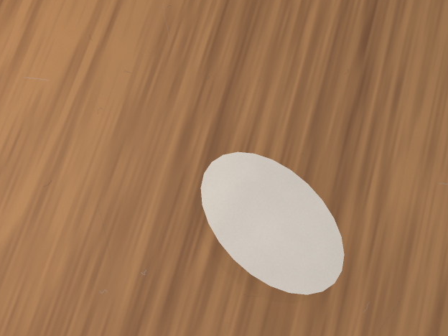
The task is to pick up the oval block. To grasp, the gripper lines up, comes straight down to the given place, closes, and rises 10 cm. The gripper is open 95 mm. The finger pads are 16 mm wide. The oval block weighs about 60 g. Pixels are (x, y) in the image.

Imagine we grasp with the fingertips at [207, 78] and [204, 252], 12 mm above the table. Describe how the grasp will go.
A finger catches its edge, and pushes it aside.
